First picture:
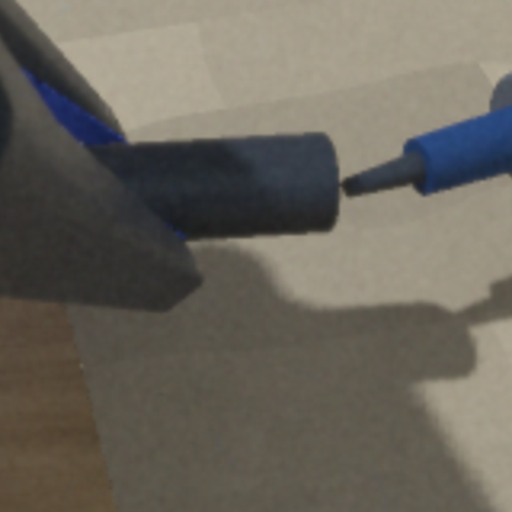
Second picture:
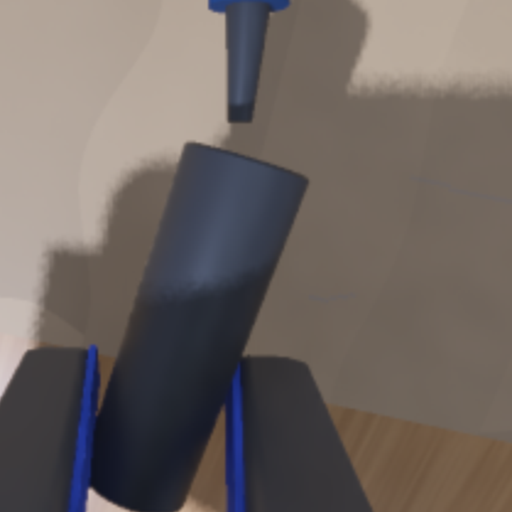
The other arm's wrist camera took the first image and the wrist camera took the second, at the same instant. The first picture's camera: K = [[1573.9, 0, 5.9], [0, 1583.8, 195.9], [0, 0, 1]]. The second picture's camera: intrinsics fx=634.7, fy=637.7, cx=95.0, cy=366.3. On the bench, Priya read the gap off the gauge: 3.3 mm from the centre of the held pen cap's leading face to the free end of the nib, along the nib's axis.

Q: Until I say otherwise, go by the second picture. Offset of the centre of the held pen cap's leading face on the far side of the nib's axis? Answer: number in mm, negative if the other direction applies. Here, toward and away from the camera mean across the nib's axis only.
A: -3.1
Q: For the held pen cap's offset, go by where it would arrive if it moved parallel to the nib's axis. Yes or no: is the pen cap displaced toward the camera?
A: Yes
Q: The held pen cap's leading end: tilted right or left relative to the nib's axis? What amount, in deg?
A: right, 16°
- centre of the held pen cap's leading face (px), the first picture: (327, 182)
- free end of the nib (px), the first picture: (346, 188)
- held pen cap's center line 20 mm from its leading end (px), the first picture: (159, 192)
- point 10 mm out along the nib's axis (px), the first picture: (271, 211)
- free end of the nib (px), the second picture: (239, 122)
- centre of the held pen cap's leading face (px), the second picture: (247, 159)
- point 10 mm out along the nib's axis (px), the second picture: (231, 229)
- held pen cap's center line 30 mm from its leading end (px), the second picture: (146, 444)
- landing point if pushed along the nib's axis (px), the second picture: (250, 120)
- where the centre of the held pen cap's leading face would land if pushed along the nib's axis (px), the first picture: (353, 174)
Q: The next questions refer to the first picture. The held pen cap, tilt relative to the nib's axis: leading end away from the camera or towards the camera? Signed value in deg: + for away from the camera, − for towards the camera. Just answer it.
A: -9
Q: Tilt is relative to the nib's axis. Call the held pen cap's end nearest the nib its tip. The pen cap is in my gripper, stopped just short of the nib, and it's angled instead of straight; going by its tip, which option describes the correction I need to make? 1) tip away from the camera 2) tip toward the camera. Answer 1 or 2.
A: 1
